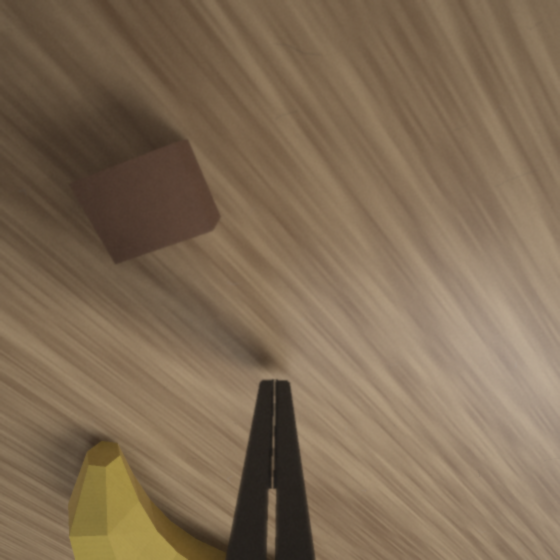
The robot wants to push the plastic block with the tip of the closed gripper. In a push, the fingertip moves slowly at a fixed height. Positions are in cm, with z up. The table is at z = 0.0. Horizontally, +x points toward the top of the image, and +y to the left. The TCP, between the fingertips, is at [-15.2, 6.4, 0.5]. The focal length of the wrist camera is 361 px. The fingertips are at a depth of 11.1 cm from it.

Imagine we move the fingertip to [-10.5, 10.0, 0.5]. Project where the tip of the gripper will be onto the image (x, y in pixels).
[132, 238]

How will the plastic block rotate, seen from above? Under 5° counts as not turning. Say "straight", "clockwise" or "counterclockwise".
clockwise

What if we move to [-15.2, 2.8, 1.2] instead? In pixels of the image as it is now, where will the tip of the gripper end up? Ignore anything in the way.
[400, 400]

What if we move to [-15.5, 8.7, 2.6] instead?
[184, 448]
